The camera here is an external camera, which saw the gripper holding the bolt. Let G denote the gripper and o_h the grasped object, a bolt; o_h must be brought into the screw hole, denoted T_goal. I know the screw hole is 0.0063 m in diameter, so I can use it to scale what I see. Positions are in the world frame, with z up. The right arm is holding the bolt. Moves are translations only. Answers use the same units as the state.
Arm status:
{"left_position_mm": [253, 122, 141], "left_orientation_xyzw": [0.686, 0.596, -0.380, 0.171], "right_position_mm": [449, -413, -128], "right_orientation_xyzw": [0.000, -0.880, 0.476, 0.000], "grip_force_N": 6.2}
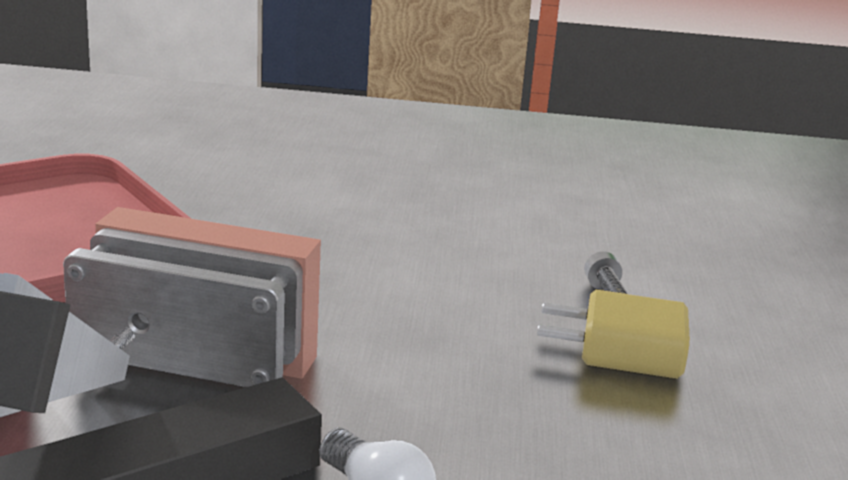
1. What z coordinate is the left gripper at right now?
141
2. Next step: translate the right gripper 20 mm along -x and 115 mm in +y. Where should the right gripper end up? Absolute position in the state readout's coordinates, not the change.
[429, -298, -128]
